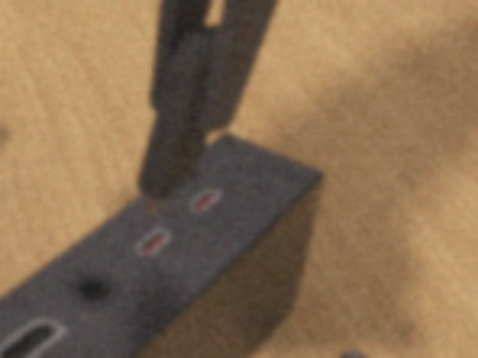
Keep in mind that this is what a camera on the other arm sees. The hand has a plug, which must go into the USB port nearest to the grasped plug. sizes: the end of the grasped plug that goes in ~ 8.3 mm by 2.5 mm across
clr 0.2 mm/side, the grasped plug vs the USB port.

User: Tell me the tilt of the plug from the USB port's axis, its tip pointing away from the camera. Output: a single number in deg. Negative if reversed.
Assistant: 4
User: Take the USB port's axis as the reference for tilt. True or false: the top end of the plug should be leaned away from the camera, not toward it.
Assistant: True
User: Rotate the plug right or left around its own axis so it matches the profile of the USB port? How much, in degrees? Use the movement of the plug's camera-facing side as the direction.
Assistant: Can't tell exactly from this view: somewhere between 22° left and 11° right. I'd look again from closer, or from another side.
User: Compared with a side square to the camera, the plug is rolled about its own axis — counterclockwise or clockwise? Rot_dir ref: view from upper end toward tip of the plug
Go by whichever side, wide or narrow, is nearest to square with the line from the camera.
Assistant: Clockwise
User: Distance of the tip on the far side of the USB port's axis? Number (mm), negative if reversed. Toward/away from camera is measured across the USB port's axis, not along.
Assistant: 0
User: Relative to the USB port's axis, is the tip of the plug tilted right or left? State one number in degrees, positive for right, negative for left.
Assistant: -9
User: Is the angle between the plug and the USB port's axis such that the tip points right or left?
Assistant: Left
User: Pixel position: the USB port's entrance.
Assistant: [153, 242]
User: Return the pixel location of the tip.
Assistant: [157, 206]
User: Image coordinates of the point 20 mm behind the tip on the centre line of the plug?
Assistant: [180, 132]
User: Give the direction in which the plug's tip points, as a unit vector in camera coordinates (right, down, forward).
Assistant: [-0.19, 0.79, 0.58]
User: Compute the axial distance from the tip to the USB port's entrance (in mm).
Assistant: 10
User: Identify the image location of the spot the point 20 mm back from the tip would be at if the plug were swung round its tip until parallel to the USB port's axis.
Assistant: [165, 126]
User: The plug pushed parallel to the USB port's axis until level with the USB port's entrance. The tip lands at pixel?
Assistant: [153, 241]
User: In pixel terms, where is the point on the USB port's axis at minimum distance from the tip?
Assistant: [157, 206]
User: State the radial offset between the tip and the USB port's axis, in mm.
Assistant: 0
